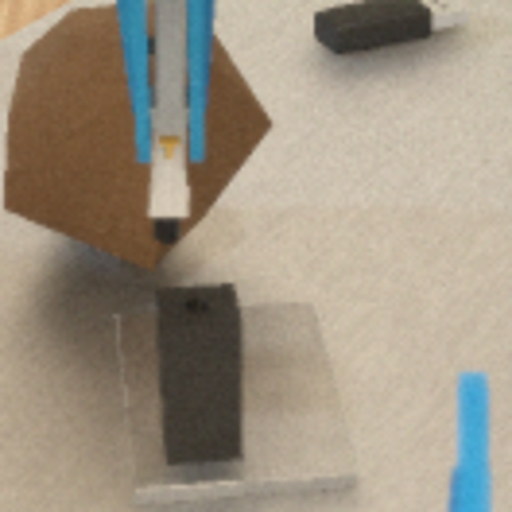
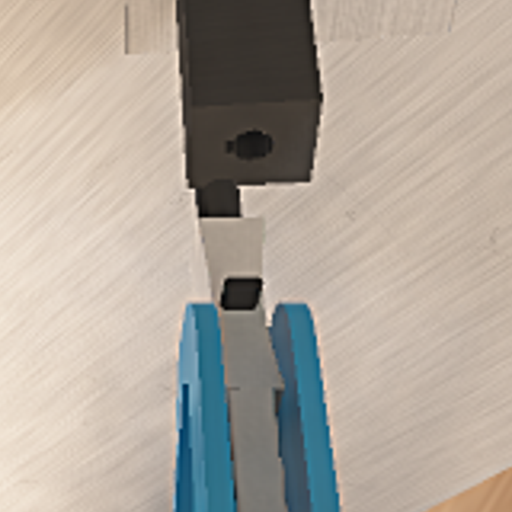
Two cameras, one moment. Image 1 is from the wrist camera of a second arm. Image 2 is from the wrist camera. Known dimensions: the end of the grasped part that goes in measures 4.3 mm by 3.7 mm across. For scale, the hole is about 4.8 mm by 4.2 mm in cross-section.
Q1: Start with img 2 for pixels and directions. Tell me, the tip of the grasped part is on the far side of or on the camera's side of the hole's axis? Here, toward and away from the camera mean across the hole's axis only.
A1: Camera's side

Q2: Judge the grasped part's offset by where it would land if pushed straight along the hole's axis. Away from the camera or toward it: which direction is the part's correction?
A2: Away from the camera.

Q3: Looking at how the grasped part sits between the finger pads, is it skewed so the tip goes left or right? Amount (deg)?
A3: Left, 2°
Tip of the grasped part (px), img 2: x=220, y=190
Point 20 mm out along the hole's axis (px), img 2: x=266, y=291
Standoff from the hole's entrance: 11 mm
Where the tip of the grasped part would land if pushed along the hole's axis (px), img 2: x=214, y=115
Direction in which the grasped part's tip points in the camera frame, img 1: [-0.03, 0.70, 0.71]
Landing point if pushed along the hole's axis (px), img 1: x=170, y=292
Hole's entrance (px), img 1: x=198, y=305

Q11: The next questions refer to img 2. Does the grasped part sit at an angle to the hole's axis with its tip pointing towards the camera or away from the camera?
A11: Towards

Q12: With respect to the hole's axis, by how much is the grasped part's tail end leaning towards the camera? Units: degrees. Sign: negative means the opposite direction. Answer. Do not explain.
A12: -3
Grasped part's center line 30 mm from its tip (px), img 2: x=247, y=444
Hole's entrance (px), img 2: x=252, y=145
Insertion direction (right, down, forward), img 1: [0.00, 0.73, 0.68]
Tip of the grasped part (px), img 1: x=168, y=238

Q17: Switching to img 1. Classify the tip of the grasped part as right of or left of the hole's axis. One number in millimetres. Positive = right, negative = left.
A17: -5

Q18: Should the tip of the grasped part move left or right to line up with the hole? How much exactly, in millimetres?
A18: Right, 5 mm

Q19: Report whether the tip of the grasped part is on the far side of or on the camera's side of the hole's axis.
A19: Far side
